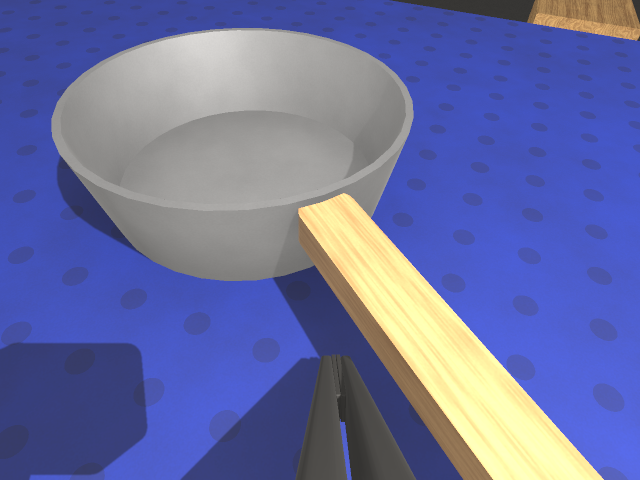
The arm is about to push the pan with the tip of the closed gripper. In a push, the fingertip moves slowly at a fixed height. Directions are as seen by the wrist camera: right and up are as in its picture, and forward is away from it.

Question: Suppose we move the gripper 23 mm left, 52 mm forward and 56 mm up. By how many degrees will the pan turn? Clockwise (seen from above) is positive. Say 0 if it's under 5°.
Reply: 0

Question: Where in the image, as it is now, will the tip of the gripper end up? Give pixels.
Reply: (282, 213)
